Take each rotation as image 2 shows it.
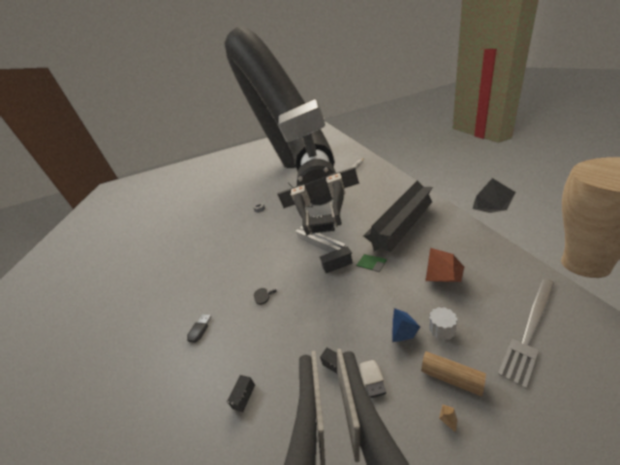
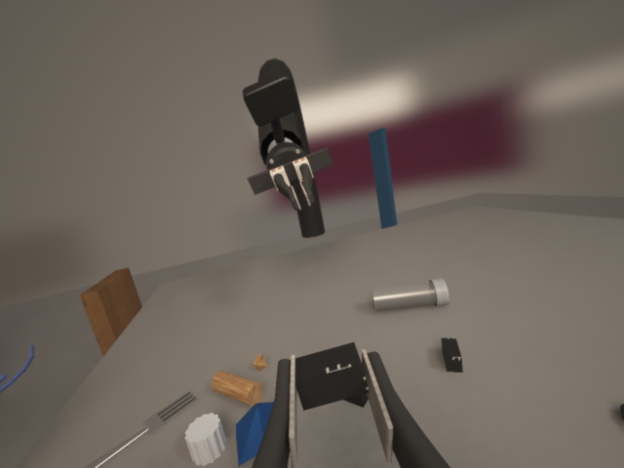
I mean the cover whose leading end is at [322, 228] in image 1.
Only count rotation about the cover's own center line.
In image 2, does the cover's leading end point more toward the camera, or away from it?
away
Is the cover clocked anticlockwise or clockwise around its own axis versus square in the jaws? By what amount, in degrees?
12.2° anticlockwise
